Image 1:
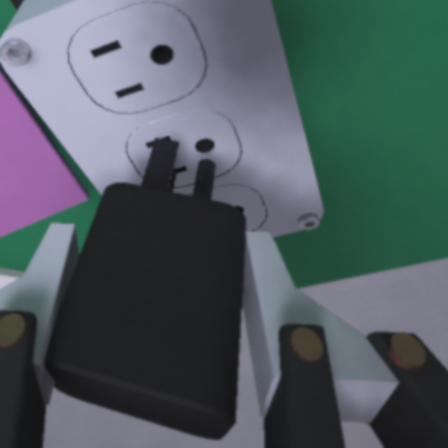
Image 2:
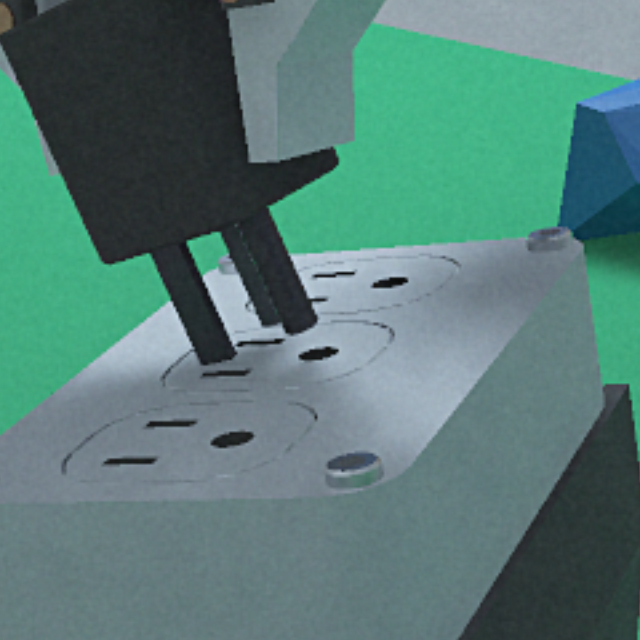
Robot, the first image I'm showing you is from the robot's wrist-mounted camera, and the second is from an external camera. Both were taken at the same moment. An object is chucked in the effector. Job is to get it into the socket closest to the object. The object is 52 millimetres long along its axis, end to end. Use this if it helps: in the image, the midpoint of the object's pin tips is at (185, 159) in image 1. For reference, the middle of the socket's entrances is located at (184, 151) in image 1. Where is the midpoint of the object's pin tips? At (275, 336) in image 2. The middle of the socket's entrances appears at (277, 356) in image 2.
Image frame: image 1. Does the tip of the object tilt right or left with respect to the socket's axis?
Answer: right
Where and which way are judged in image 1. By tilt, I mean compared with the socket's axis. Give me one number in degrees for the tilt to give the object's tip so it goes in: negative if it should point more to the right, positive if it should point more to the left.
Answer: +15.0°
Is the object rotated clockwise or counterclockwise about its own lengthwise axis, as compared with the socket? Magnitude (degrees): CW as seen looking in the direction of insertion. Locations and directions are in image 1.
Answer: 23.1° clockwise
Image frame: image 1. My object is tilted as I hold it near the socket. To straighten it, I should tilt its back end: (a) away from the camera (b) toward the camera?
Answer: b
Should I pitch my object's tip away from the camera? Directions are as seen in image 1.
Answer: Yes.
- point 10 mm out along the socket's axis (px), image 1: (187, 180)
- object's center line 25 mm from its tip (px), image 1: (166, 249)
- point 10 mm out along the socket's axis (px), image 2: (265, 285)
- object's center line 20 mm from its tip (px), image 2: (214, 201)
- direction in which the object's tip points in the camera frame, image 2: [0.42, 0.90, 0.14]
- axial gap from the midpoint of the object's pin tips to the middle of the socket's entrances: 3 mm
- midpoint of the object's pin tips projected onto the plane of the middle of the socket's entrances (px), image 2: (278, 355)
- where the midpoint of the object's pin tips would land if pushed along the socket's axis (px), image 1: (184, 151)
